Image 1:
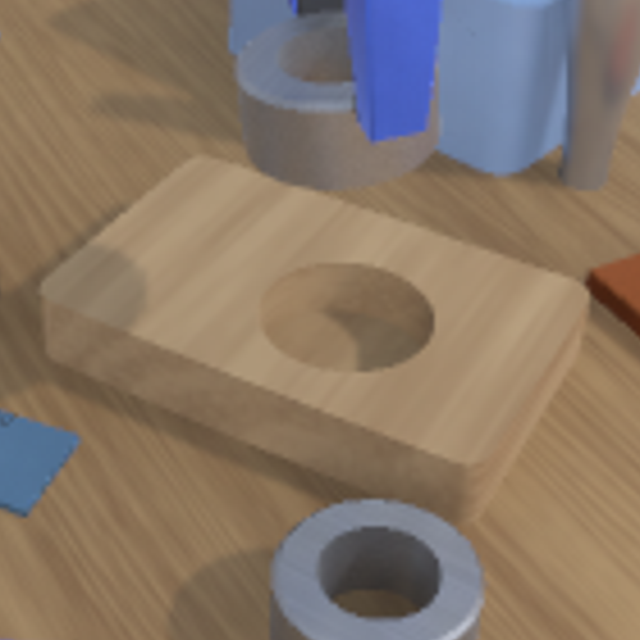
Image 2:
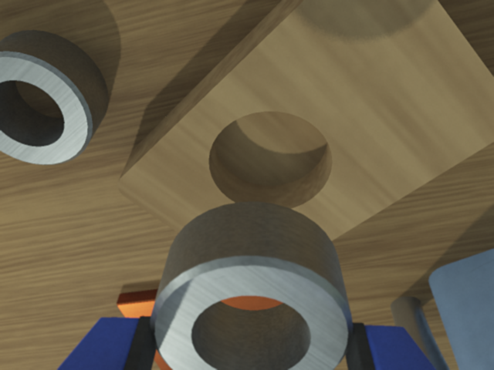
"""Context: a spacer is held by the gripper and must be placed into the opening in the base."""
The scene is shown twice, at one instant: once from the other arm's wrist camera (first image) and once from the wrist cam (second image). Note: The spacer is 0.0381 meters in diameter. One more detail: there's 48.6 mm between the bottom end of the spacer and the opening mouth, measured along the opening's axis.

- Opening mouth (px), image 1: [346, 314]
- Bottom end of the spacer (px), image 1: [342, 134]
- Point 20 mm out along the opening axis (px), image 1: [352, 239]
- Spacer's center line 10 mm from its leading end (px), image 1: [338, 90]
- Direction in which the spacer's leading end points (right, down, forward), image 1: [0.02, 0.79, 0.61]
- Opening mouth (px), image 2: [269, 165]
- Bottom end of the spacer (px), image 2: [252, 273]
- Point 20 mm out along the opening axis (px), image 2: [269, 207]
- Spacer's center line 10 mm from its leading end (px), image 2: [251, 307]
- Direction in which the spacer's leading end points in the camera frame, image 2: [0.03, -0.51, 0.86]
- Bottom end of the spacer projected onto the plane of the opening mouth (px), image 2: [258, 151]
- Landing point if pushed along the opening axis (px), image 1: [327, 328]

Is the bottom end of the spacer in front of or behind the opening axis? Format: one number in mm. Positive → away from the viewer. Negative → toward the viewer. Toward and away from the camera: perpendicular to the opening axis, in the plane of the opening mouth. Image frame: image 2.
-5.4

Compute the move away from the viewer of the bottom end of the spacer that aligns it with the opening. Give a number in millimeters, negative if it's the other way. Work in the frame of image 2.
5.4

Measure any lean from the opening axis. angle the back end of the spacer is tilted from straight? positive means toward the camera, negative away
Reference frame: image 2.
+7.8°

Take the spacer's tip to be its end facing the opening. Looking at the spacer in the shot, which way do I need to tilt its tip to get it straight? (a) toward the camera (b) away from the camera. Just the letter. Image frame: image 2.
a

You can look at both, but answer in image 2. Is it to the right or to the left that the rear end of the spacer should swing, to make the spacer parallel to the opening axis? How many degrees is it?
0.9° left
